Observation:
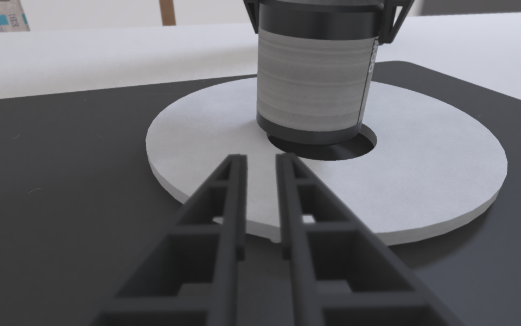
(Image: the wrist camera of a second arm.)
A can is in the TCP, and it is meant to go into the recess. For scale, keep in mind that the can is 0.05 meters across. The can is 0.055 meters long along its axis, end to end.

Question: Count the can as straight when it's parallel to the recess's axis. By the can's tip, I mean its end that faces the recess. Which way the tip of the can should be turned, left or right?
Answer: It should be turned to the right.
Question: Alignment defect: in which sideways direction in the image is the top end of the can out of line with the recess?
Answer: Right
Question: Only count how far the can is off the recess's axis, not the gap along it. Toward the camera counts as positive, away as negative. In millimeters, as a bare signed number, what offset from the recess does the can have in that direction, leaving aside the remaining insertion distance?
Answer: -5.5
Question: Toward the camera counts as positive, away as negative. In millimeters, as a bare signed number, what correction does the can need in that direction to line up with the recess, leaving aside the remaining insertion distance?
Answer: 5.5
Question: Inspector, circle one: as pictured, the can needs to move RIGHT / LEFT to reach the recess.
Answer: Right
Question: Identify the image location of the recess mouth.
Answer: (320, 133)
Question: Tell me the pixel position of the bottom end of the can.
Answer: (307, 123)
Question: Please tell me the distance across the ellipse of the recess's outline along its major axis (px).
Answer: 111 px
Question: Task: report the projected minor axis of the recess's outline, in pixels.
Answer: 47 px
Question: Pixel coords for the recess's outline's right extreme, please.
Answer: (376, 137)
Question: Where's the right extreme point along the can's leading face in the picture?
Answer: (355, 128)
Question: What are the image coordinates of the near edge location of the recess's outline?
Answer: (319, 160)
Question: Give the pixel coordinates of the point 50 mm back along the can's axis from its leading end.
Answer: (320, 11)
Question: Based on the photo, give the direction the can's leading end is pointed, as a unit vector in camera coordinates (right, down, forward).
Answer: [-0.03, 0.85, 0.53]
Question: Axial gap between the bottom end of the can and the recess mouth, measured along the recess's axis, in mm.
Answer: 2.1 mm
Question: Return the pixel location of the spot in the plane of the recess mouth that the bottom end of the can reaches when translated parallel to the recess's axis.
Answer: (306, 127)
